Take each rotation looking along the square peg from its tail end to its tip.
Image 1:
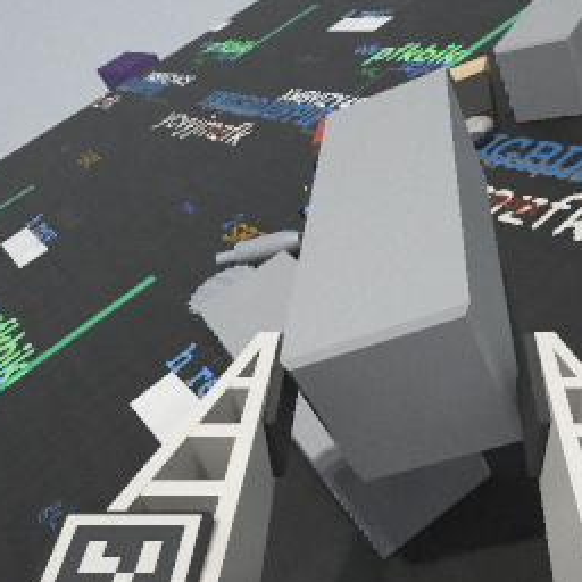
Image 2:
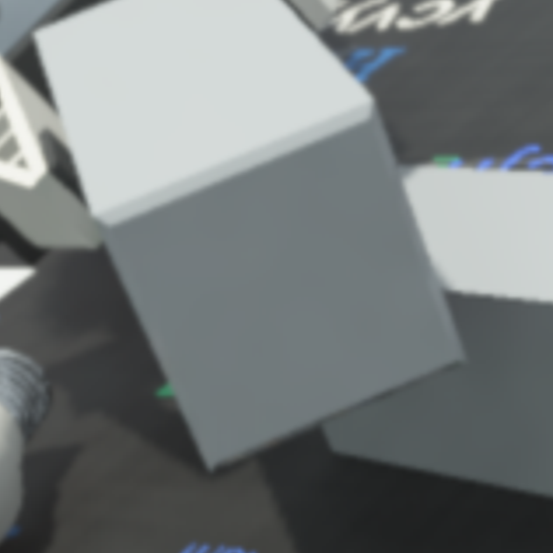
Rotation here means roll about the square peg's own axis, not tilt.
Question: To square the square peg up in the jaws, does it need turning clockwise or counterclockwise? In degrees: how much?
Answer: 22 deg clockwise
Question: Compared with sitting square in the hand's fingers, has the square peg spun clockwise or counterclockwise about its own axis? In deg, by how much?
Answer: 22 deg counterclockwise
